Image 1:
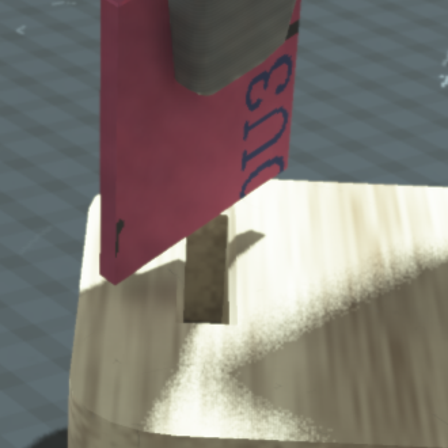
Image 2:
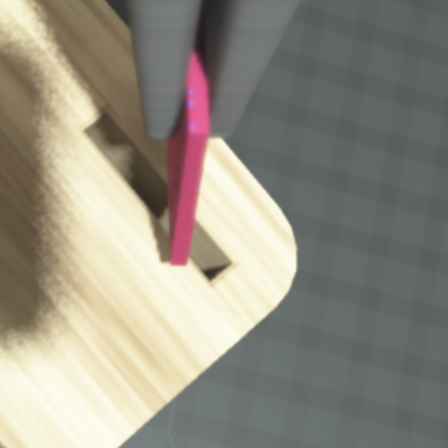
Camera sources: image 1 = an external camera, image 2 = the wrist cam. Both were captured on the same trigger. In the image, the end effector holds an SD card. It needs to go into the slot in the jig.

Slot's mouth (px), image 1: (207, 261)
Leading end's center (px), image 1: (195, 221)
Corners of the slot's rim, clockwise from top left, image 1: (186, 206), (228, 208), (229, 321), (183, 319)
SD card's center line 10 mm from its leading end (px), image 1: (199, 140)
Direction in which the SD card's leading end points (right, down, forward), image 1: [-0.02, 0.66, 0.75]
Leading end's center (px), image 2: (175, 182)
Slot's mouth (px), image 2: (159, 195)
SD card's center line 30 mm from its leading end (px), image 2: (193, 44)
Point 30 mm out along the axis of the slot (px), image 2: (230, 126)
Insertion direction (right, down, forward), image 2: [-0.20, 0.18, 0.96]
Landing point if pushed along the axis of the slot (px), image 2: (167, 190)
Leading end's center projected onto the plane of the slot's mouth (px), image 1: (193, 259)

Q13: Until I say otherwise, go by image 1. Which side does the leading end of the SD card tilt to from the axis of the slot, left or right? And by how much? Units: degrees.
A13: 0 degrees

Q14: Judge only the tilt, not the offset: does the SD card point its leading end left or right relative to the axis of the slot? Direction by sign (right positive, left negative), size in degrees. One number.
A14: 0

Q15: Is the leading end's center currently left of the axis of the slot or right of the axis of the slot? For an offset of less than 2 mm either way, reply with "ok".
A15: ok

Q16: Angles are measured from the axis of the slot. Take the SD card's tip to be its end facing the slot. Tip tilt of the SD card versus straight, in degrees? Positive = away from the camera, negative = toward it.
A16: +18°

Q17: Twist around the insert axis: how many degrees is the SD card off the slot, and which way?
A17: 42°, clockwise

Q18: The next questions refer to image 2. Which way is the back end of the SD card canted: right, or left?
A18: It's canted left.

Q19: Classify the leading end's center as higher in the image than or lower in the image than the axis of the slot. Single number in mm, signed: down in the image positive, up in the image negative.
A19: -0.7

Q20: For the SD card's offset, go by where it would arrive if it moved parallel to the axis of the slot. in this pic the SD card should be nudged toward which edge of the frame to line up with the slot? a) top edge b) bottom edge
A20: b
